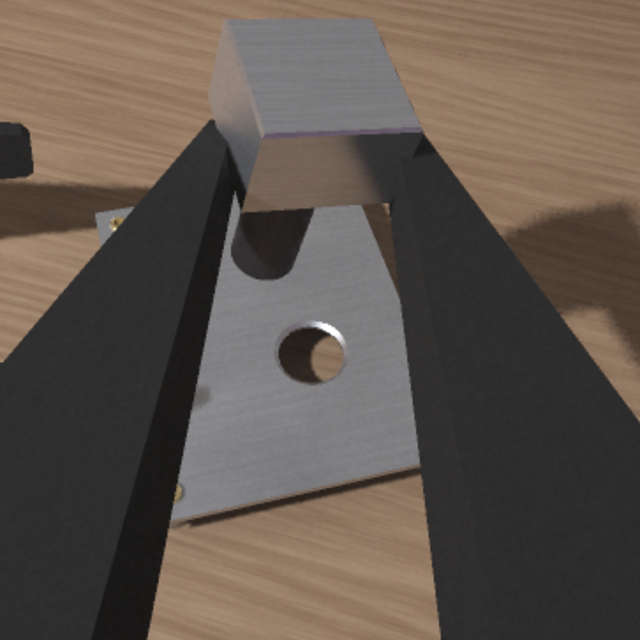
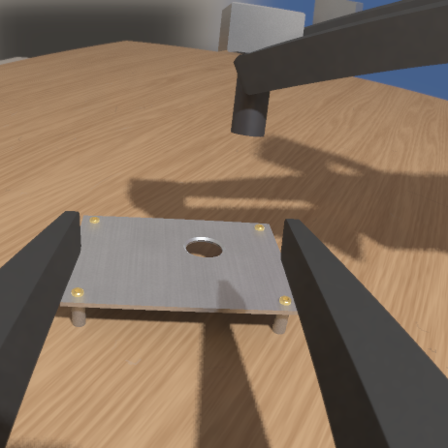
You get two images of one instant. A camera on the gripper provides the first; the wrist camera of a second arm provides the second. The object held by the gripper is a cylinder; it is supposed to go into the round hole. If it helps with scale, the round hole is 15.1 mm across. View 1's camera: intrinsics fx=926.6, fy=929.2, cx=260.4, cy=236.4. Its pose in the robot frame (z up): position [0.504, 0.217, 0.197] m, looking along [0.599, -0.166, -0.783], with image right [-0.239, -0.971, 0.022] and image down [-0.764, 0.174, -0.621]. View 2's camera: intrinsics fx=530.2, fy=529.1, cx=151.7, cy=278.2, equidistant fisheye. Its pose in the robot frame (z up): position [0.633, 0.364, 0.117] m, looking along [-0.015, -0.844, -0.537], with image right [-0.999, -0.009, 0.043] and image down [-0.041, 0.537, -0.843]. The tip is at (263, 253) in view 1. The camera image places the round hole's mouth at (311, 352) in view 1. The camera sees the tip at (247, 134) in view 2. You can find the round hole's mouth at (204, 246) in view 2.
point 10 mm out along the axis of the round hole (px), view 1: (314, 328)
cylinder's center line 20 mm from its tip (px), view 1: (287, 179)
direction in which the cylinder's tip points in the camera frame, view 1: [-0.19, 0.61, 0.77]
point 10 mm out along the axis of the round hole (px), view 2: (206, 225)
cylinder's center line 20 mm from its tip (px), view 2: (254, 76)
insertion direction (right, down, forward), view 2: [-0.04, 0.84, 0.54]
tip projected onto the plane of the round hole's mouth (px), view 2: (230, 266)
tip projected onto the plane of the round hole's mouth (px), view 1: (257, 399)

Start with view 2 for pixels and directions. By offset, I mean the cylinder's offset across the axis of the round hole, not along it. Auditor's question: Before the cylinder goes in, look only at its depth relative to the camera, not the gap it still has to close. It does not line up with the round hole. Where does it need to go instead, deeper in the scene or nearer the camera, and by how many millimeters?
Deeper in the scene, 13.4 mm

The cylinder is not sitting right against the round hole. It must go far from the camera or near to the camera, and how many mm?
Far from the camera, by 13.4 mm.

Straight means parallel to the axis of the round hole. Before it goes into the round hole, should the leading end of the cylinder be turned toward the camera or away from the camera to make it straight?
away

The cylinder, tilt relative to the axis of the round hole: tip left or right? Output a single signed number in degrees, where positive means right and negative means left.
-1
